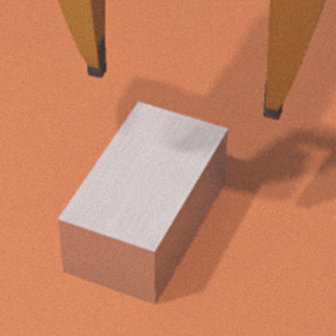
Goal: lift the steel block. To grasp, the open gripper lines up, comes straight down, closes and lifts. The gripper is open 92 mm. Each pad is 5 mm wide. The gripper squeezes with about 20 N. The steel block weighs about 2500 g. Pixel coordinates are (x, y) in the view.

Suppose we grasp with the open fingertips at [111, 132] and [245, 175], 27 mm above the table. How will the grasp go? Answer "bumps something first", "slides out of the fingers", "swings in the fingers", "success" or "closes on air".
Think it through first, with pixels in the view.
Way in: clear.
The fingers overlap it by 20 mm from their tips.
Width at the pads: 61 mm
Once gripped, the pads press on it head-on.
Weight: about 2500 g
Center of mass: [146, 199], 41 mm horizontally from the middle of where it's gripped
That's more twist than the pads can resist.
Answer: swings in the fingers
